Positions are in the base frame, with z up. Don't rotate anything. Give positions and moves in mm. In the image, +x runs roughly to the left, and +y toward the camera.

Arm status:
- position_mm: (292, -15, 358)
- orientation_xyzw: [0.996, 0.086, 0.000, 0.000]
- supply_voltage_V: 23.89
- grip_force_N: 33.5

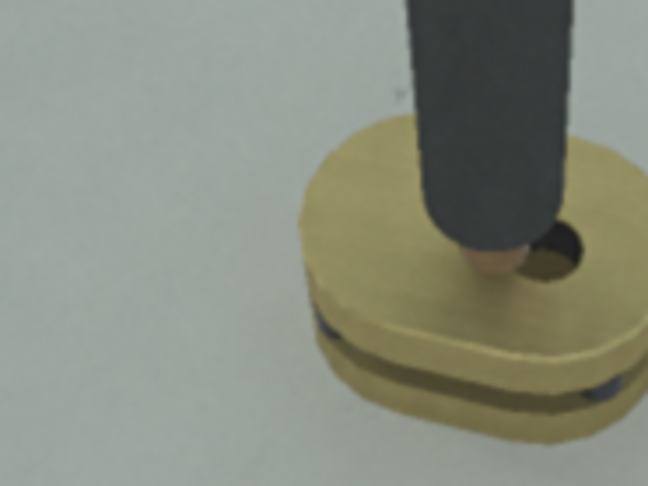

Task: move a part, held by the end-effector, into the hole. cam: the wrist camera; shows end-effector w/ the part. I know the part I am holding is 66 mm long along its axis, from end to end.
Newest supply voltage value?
23.89 V
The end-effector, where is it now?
(292, -15, 358)
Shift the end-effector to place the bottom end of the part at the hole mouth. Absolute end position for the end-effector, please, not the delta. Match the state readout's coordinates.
(287, -16, 358)
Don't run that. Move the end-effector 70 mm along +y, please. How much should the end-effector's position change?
(0, 70, 0)
